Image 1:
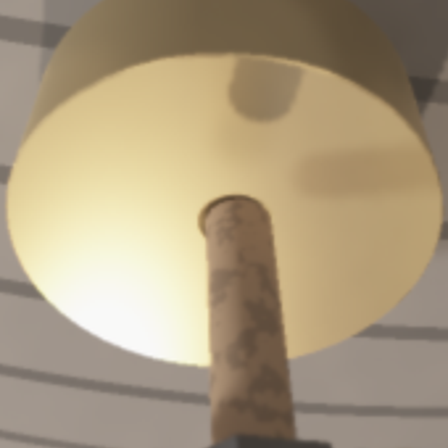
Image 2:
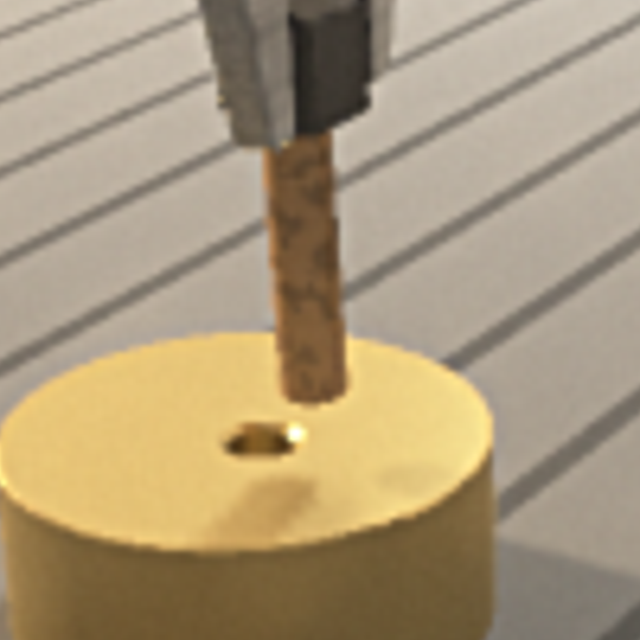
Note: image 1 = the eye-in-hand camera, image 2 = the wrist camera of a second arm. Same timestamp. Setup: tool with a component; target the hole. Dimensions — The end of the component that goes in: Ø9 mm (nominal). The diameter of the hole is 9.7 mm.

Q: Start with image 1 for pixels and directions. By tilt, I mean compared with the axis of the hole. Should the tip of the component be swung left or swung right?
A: It should be swung right.
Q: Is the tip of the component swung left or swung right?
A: It's swung left.
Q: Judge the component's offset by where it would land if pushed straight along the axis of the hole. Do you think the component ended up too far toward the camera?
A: Yes
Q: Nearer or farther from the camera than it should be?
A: nearer
